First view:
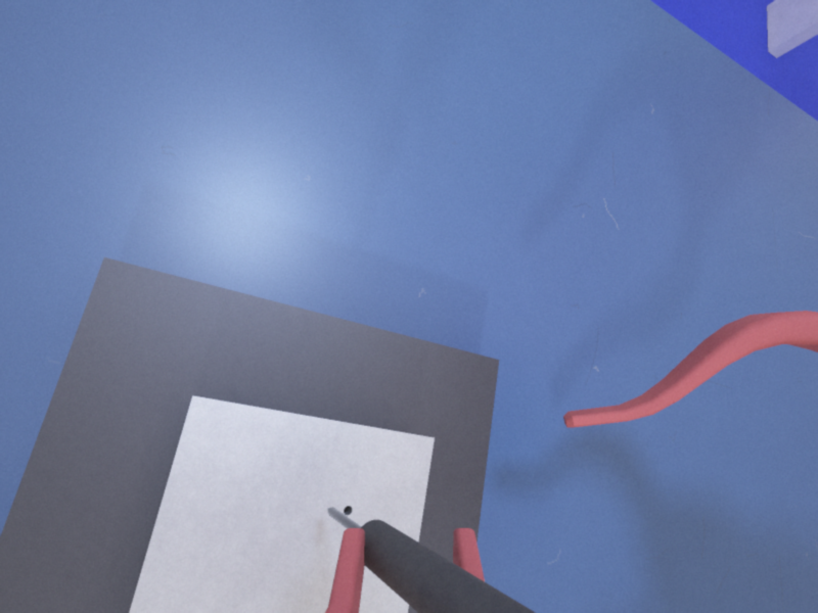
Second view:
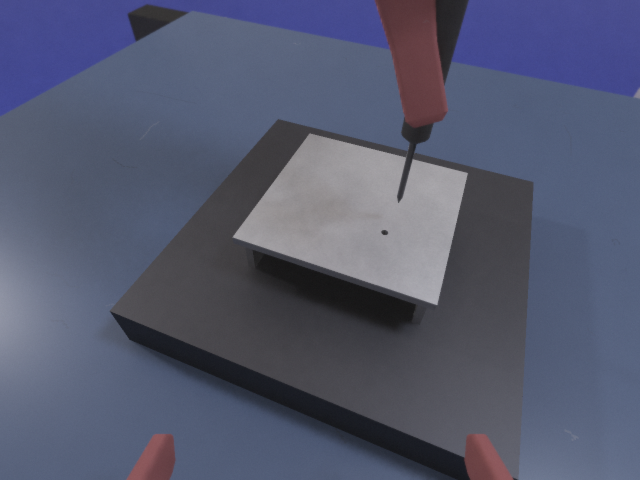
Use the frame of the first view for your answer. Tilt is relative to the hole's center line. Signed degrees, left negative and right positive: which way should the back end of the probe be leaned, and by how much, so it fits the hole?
-4°
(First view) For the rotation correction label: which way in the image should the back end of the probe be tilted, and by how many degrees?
Left, 4°
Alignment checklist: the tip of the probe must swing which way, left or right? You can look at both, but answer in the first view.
right
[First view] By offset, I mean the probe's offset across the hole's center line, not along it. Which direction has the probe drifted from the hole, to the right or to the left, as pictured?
It has drifted to the left.
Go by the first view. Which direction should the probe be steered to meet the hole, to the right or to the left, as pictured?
It should be steered to the right.
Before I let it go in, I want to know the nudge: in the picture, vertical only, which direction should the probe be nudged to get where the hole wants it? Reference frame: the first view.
Down
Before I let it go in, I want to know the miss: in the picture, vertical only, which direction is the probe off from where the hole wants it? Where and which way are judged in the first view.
Up
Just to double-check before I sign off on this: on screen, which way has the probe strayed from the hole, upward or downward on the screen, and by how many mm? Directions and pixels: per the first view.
Upward, 3 mm
